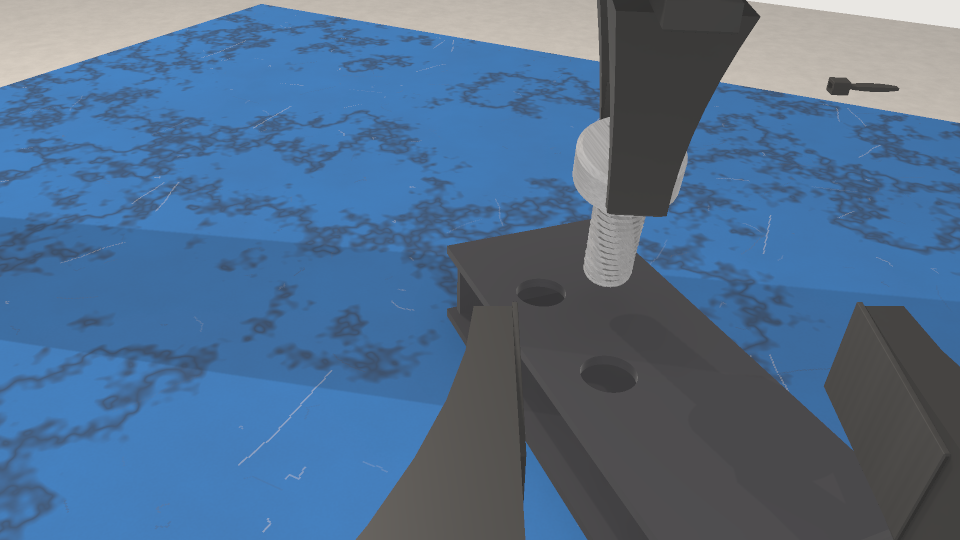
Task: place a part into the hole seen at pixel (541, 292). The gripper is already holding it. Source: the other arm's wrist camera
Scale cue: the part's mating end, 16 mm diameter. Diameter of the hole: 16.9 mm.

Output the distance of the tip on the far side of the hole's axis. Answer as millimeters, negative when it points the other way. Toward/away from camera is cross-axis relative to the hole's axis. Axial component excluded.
-3
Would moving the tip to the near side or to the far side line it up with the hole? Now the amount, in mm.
far side, 3 mm
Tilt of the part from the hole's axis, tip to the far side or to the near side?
far side
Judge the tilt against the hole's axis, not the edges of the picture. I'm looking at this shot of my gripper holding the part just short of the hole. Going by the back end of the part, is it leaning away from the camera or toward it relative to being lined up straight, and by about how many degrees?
Toward the camera, 18°
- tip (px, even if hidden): (607, 269)
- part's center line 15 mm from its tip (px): (613, 238)
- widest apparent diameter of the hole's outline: 50 px
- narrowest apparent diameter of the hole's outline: 27 px
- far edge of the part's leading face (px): (608, 252)
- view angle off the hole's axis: 56 degrees
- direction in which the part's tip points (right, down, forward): [-0.01, 0.64, 0.77]
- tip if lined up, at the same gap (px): (543, 257)
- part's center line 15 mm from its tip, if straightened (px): (612, 229)
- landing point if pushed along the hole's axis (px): (602, 304)
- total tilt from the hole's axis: 18 degrees
